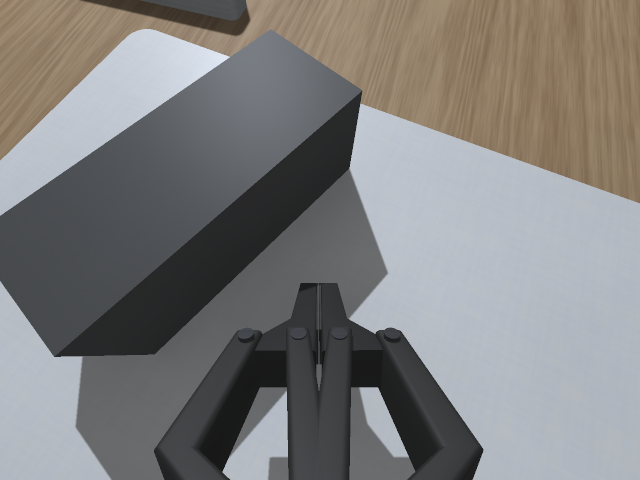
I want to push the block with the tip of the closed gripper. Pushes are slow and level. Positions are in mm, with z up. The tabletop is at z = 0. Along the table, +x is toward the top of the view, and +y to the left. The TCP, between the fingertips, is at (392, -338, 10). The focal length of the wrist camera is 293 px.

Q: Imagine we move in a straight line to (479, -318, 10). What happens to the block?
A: It slides, and turns counterclockwise by about 25° (seen from above).
